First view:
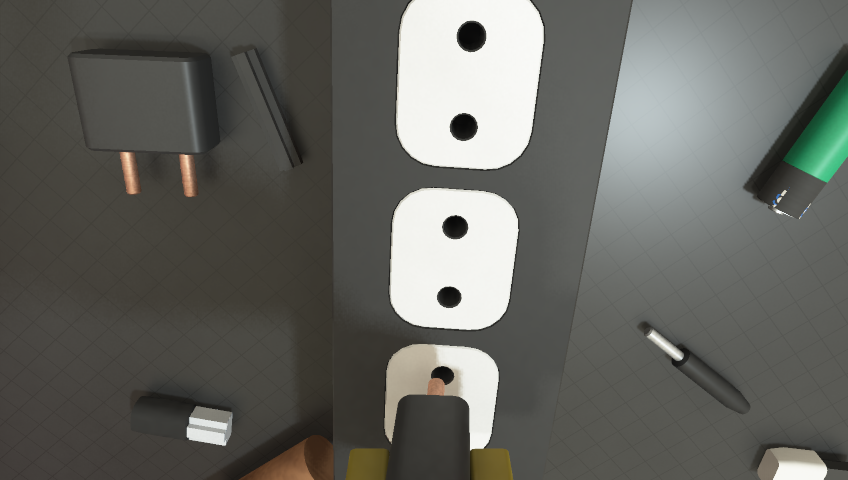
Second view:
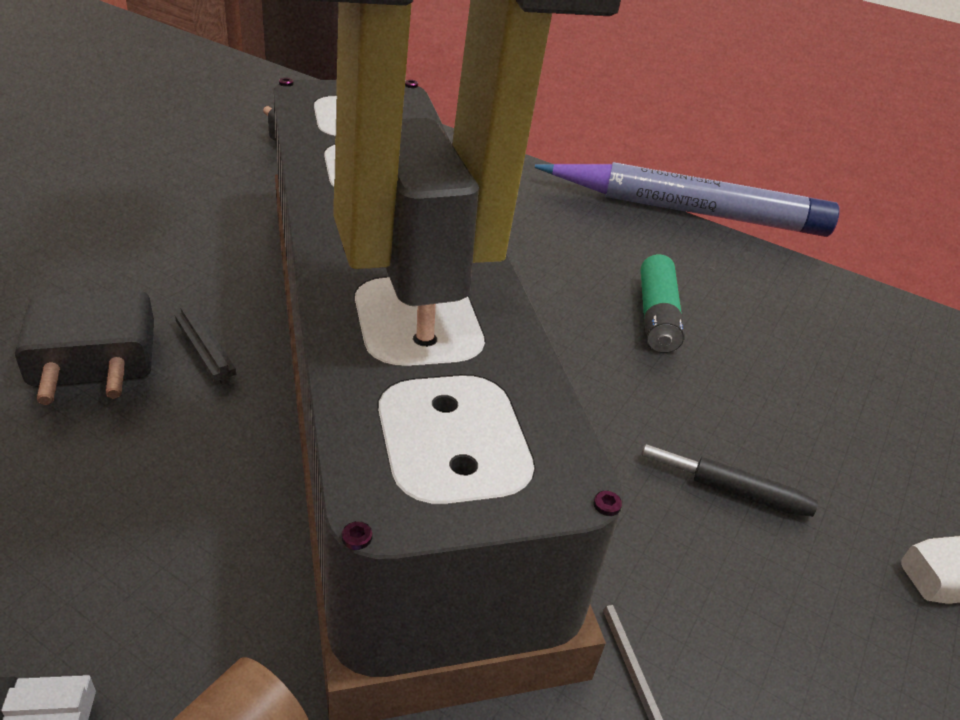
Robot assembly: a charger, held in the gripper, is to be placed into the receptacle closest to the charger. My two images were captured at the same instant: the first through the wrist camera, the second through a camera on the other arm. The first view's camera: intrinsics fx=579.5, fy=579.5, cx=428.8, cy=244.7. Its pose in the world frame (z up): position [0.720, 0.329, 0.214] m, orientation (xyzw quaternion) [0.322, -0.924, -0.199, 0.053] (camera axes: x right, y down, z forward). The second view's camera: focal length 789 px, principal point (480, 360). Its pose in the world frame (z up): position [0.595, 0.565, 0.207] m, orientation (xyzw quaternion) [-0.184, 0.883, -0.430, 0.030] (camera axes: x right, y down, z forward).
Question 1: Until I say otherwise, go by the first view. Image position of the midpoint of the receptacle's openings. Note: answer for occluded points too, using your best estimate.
(440, 404)
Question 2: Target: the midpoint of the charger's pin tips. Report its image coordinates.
(436, 412)
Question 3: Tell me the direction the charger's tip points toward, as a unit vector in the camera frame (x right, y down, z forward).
[0.06, -0.40, 0.92]
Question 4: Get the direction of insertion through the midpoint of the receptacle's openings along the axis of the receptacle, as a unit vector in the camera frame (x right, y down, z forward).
[0.03, -0.40, 0.92]
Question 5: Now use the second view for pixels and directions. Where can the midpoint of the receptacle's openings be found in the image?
(418, 316)
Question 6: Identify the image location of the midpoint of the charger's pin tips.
(416, 314)
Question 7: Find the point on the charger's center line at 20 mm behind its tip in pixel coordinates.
(418, 247)
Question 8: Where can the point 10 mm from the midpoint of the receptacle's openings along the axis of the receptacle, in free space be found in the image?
(420, 284)
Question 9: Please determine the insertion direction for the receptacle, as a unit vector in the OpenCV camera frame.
[-0.10, 0.77, 0.63]
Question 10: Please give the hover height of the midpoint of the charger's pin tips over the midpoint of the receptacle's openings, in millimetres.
1.7
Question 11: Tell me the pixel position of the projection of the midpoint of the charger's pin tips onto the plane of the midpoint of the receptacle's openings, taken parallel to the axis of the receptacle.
(415, 319)
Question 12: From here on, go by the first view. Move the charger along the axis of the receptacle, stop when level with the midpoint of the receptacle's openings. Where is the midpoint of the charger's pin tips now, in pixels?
(436, 407)
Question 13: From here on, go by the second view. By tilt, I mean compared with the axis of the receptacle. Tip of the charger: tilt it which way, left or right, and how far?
2° to the left
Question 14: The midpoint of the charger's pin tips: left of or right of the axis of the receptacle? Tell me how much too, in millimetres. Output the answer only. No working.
0.6 mm left
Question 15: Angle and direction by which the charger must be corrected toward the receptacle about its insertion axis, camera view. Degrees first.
3° clockwise
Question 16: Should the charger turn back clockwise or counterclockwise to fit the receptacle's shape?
clockwise
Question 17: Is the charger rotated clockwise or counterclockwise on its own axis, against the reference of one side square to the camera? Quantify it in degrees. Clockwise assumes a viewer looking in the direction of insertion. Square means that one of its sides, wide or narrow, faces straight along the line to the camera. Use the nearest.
15° counterclockwise
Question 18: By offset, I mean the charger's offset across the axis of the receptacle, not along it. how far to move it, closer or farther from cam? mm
farther, 1.5 mm
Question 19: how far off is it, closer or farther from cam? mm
closer, 1.5 mm
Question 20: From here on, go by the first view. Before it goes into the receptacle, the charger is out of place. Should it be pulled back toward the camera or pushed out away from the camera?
Pulled back
